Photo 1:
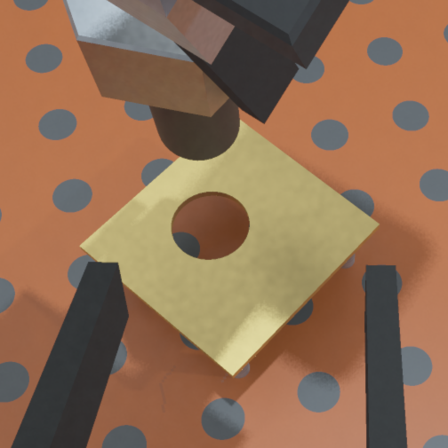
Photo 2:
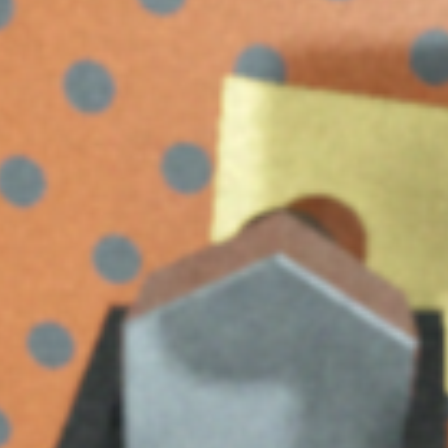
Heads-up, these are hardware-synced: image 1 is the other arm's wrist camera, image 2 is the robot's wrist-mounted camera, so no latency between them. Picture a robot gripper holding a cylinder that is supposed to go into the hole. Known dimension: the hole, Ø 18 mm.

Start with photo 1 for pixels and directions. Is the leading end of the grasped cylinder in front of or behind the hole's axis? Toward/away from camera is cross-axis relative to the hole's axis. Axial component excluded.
behind
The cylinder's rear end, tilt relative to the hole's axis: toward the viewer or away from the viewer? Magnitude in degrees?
toward, 10.9 degrees
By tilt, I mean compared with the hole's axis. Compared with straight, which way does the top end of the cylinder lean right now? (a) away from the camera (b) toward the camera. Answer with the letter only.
b
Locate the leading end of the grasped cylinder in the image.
(198, 122)
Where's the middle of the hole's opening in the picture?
(210, 225)
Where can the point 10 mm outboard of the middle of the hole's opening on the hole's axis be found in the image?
(204, 202)
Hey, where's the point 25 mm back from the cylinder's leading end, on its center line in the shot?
(183, 54)
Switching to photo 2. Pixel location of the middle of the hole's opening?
(317, 244)
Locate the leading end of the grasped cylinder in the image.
(282, 261)
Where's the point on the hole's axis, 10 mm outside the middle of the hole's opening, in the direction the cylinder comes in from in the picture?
(309, 254)
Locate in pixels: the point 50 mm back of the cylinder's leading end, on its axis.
(268, 411)
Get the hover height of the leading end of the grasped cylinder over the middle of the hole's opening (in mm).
35 mm
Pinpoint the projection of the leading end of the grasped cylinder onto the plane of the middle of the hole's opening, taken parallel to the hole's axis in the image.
(318, 225)
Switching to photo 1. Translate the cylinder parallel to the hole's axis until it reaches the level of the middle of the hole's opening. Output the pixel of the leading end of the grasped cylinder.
(219, 215)
